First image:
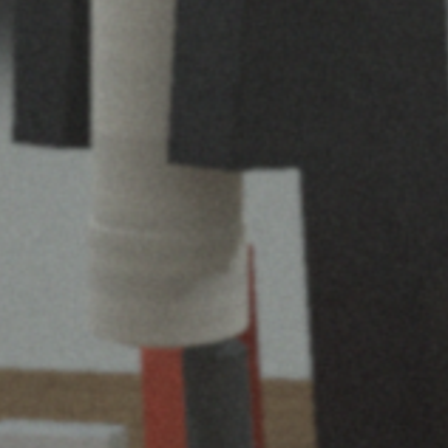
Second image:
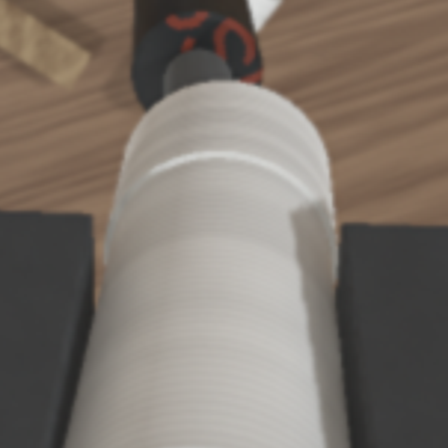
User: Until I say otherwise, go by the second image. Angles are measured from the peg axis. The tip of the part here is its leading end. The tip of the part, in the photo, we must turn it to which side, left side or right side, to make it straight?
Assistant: left
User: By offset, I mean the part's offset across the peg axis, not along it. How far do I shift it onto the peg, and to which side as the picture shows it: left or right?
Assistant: 1.7 mm to the left
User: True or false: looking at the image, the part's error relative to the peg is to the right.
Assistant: True
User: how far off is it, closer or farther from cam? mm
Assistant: closer, 5.6 mm
